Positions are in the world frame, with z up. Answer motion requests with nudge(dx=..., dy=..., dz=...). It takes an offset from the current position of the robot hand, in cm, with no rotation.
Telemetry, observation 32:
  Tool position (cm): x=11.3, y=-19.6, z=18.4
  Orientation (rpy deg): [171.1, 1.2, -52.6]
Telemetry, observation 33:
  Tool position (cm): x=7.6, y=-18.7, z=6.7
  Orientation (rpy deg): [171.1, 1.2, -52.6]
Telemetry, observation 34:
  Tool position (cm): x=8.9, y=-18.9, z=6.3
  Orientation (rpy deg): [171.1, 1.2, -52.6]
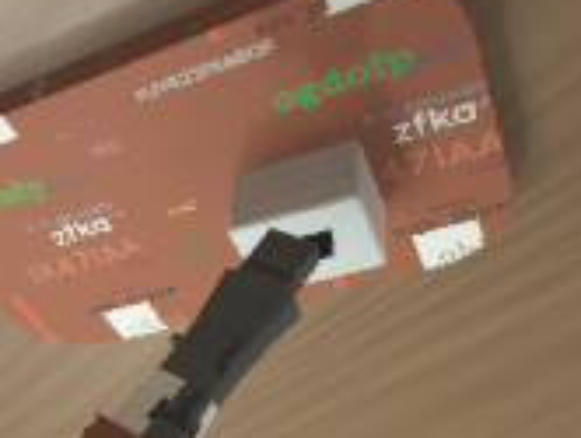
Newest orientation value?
[171.1, 1.2, -52.6]

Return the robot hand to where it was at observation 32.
nudge(dx=2.4, dy=-0.7, dz=12.1)
